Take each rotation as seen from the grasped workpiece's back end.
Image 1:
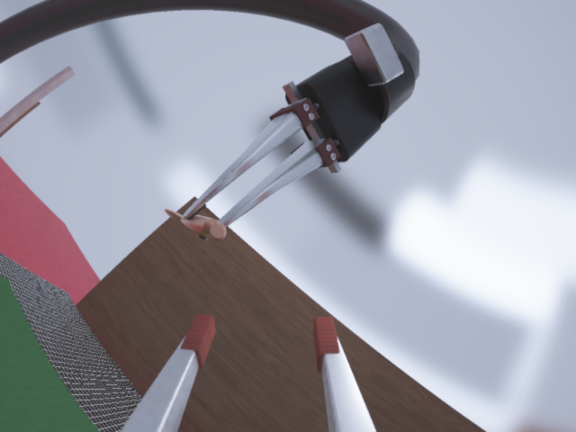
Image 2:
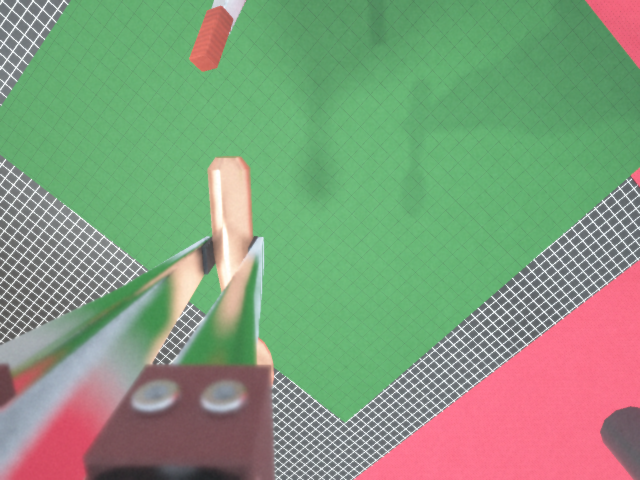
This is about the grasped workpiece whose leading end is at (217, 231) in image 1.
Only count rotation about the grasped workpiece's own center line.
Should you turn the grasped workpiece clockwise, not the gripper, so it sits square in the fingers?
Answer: no
